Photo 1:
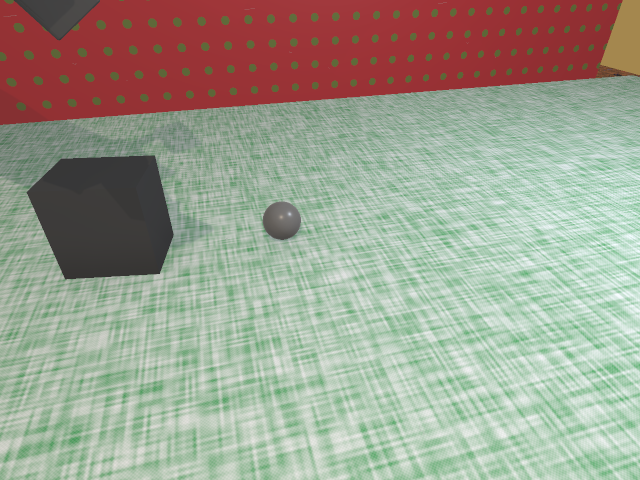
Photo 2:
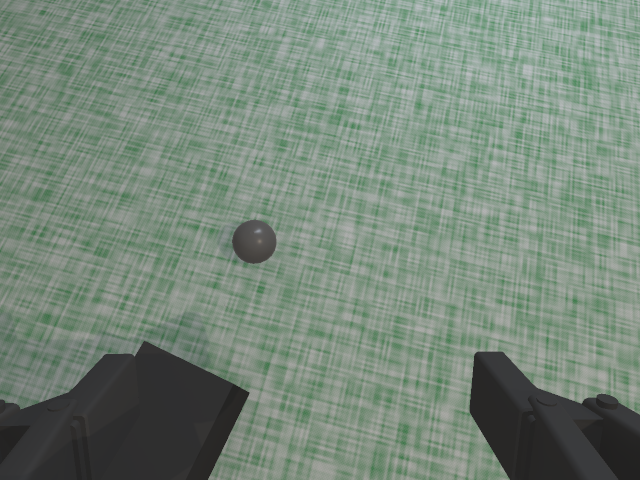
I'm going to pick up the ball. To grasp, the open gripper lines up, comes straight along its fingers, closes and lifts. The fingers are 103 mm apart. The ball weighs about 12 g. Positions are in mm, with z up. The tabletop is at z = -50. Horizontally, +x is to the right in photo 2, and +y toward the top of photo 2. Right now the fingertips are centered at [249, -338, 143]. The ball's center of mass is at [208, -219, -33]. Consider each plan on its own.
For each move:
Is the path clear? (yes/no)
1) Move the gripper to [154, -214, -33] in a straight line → no
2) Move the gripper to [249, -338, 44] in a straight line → yes
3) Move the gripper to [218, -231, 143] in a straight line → yes
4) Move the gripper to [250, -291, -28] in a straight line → no
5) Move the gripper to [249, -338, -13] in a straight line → no
